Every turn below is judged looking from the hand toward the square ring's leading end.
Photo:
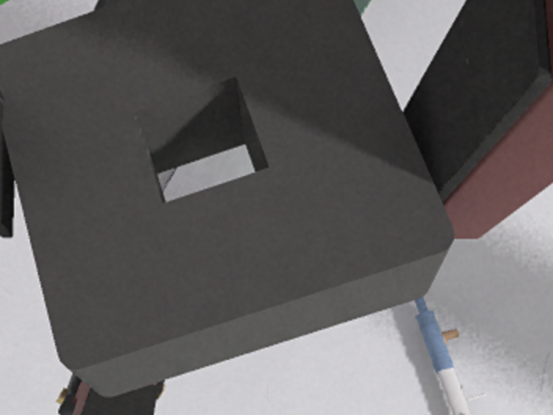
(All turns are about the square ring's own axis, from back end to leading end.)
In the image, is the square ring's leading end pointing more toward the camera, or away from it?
Away

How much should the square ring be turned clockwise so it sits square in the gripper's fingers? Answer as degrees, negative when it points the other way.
16

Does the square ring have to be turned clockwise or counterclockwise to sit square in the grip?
Clockwise
